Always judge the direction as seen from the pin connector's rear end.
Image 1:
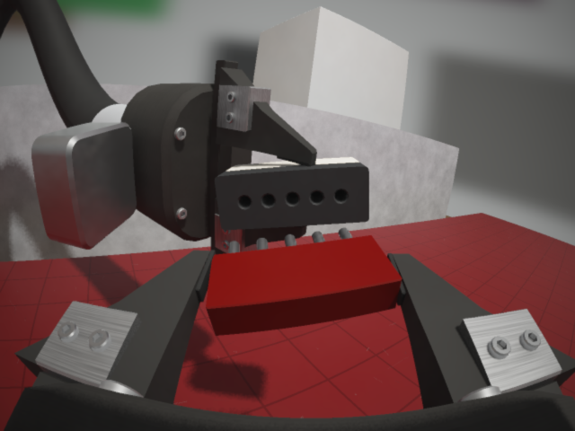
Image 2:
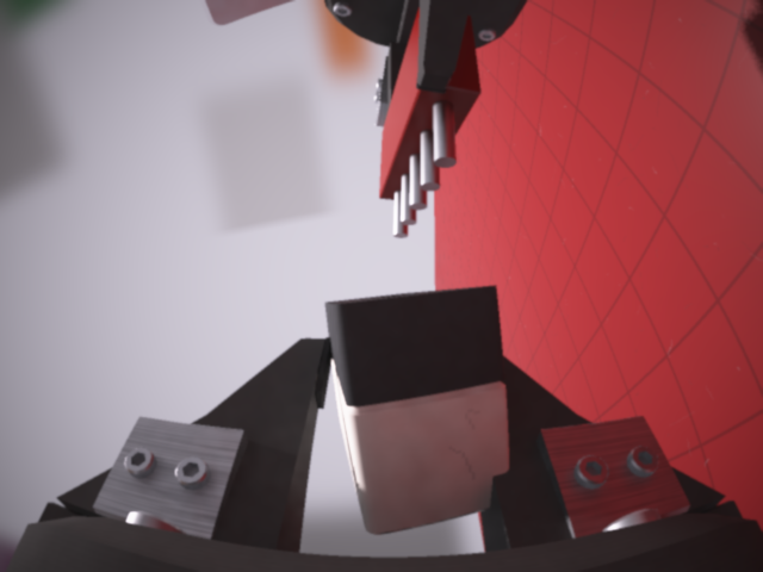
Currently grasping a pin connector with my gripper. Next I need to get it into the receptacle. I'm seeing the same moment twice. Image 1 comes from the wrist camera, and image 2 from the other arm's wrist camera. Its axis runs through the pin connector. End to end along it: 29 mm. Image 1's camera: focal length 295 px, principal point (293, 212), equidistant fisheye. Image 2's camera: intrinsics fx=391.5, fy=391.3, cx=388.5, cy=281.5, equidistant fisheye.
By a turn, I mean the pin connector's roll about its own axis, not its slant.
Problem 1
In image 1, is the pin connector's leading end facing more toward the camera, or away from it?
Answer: Away

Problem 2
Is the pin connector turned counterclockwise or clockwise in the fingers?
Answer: Counterclockwise
